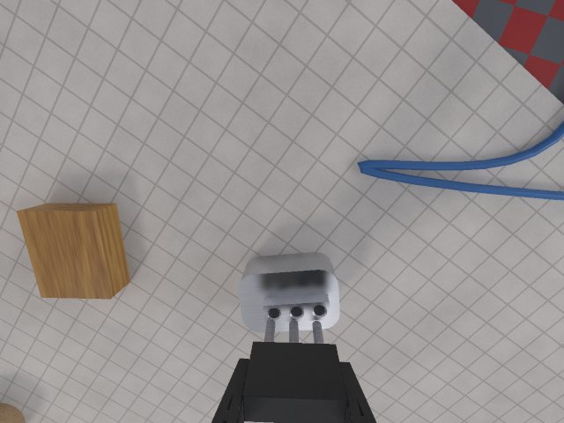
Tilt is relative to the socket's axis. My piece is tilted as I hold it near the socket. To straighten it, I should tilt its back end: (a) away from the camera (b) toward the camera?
b

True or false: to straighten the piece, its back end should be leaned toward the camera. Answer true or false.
true

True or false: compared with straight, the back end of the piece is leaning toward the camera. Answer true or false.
false

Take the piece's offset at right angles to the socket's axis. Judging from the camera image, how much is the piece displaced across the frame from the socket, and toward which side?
1.6 mm toward the left

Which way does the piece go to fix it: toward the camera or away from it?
Toward the camera, 5.8 mm.

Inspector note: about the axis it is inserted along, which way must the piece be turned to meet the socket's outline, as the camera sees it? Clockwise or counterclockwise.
counterclockwise
